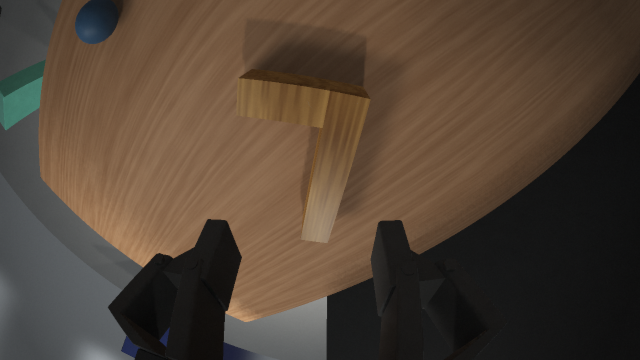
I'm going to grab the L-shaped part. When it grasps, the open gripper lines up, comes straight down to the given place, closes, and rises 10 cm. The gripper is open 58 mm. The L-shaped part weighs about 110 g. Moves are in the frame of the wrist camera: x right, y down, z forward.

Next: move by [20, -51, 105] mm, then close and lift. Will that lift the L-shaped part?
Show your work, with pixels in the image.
Open fingertips: [300, 150] and [369, 149]
Their height above the table: 9 mm
Way in: clear.
The fingers overlap it by 25 mm from their tips.
Width at the pads: 30 mm
Once gripped, the pads press on it head-on.
Weight: about 110 g
Center of mass: [316, 151], 12 mm horizontally from the middle of where it's gripped
The pads can hold that.
Answer: Yes.

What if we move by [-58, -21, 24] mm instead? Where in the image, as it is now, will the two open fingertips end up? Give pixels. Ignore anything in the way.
[160, 188] and [249, 189]

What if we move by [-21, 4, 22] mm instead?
[213, 235] and [322, 239]

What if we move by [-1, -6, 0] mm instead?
[232, 226] and [371, 227]

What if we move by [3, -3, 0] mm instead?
[241, 235] and [381, 235]

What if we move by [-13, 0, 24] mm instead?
[227, 228] and [337, 230]

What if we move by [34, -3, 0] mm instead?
[315, 234] and [446, 229]

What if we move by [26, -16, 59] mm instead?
[305, 195] and [393, 194]

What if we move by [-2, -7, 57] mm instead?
[260, 208] and [351, 208]
